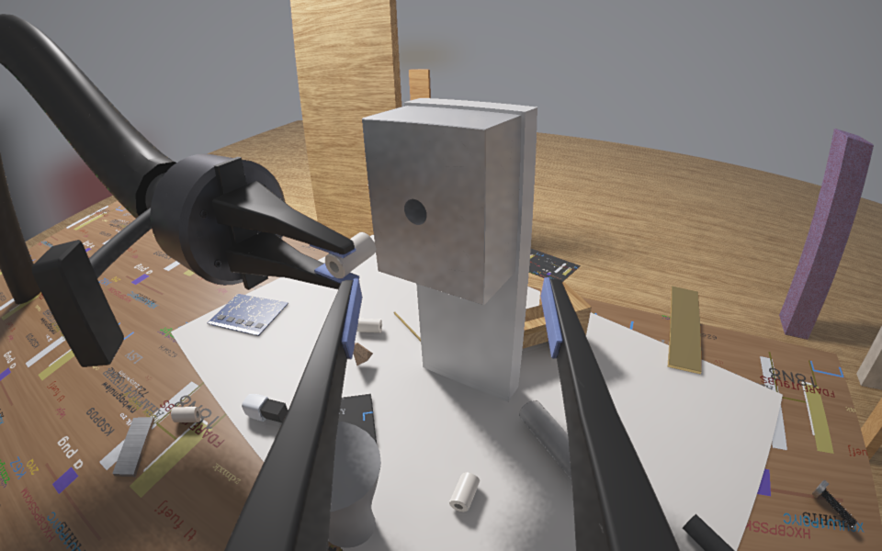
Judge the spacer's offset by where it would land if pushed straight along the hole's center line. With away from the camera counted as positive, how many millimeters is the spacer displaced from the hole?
3.2 mm

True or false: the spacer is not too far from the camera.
False

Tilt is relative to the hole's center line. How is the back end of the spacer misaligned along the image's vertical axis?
Tilted down

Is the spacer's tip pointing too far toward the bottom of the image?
No

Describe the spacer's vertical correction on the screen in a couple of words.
Move it up

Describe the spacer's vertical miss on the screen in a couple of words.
Too far down
